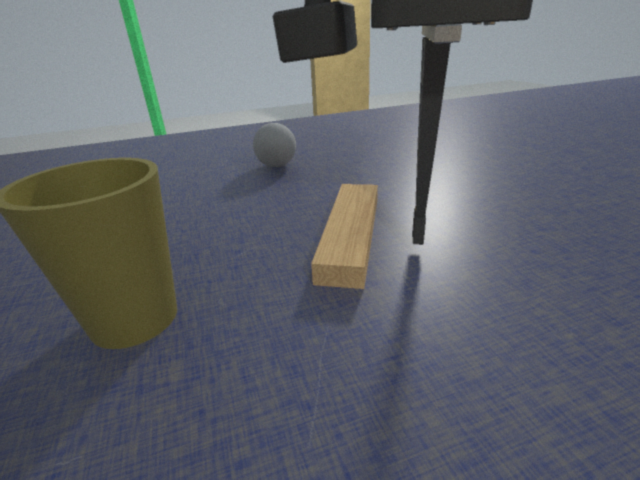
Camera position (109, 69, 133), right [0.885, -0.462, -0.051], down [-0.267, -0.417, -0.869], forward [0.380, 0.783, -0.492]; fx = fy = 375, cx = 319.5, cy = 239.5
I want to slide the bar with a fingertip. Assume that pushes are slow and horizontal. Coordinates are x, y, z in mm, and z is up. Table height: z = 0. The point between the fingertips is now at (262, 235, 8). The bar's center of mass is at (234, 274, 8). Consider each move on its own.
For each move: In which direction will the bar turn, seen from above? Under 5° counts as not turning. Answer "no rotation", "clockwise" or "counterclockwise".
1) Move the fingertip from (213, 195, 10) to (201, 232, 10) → clockwise
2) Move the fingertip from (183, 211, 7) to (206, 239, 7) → no rotation
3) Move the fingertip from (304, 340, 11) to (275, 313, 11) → no rotation
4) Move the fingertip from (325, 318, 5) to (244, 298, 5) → counterclockwise
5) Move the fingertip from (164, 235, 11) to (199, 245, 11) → counterclockwise
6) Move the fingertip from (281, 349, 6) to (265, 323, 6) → no rotation
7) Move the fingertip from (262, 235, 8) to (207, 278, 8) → clockwise
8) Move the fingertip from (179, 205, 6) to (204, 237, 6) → no rotation
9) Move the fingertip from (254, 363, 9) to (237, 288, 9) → clockwise
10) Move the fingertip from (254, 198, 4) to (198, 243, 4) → clockwise
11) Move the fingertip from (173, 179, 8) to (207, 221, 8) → no rotation
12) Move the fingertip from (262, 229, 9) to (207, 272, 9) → clockwise
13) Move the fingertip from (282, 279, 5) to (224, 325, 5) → counterclockwise
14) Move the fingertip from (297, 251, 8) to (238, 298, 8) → counterclockwise
